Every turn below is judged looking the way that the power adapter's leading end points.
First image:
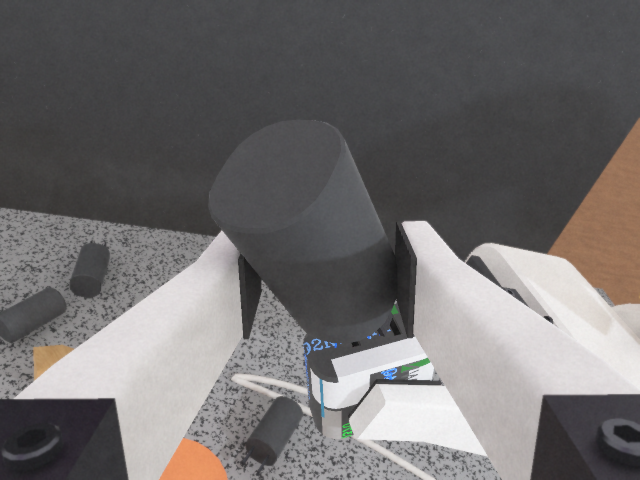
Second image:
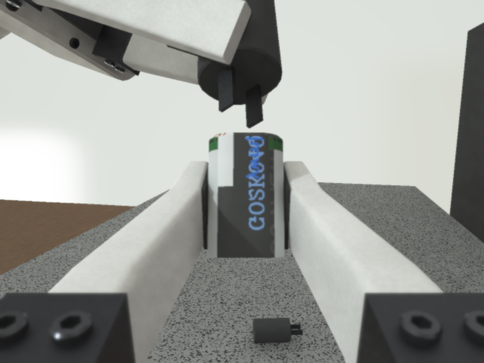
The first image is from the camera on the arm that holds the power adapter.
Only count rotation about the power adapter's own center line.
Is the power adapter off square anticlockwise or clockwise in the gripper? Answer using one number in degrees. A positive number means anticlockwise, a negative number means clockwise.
-24
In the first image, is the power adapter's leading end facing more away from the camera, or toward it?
Away
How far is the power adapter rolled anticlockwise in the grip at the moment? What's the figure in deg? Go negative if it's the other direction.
-24
